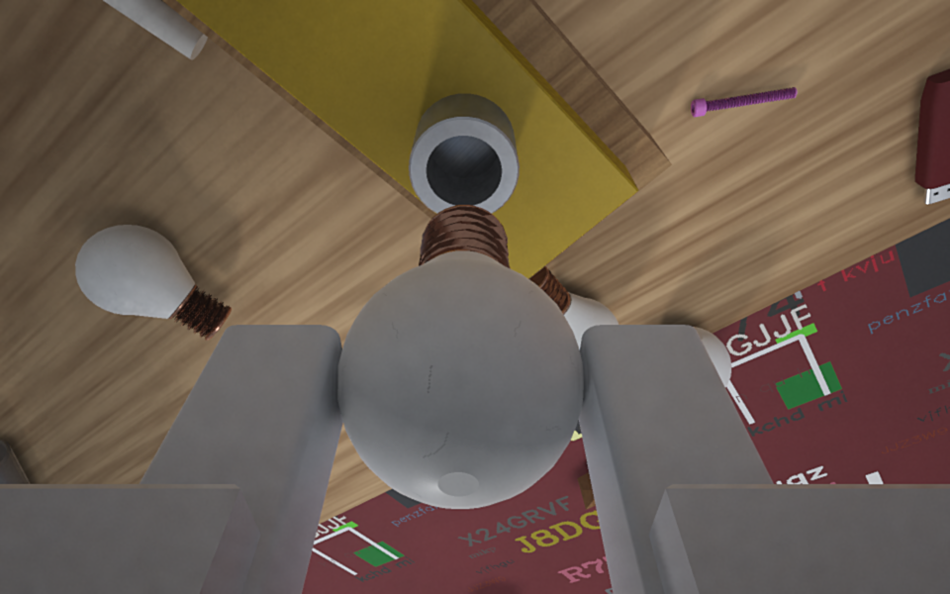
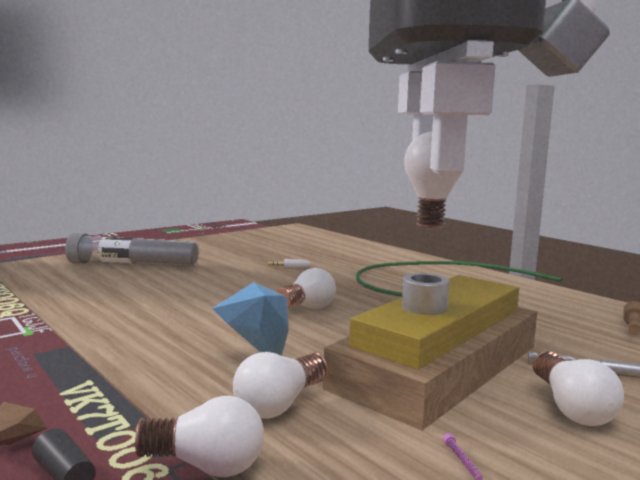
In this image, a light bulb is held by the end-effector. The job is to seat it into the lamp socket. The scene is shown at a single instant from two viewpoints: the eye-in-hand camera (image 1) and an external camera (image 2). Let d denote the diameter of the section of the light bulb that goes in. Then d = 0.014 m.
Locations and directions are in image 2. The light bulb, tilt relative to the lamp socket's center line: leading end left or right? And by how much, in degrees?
0°

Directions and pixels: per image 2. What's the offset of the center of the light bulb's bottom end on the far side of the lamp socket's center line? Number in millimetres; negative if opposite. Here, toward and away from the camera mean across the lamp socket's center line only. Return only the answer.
-0.4

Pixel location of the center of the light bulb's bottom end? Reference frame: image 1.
(464, 240)

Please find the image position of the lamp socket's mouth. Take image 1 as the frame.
(464, 172)

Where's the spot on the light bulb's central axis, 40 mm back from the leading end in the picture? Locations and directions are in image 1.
(459, 443)

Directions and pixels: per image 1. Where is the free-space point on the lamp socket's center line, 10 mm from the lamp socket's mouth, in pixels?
(463, 195)

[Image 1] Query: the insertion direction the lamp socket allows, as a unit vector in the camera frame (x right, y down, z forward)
[0.00, -0.60, 0.80]

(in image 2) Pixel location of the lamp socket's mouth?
(426, 278)

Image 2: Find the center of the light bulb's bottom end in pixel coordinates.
(430, 225)

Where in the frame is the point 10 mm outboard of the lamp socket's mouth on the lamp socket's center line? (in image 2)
(427, 259)

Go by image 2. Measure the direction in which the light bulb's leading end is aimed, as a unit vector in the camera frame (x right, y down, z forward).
[-0.02, 0.98, 0.21]

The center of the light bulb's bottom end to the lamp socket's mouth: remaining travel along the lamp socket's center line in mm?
26.9 mm

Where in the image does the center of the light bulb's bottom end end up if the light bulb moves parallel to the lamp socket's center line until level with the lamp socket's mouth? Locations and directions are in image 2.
(427, 278)

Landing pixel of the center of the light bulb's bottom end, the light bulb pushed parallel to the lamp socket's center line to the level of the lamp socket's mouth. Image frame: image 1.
(466, 171)

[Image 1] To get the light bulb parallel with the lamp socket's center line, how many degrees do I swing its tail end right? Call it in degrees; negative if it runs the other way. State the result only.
0
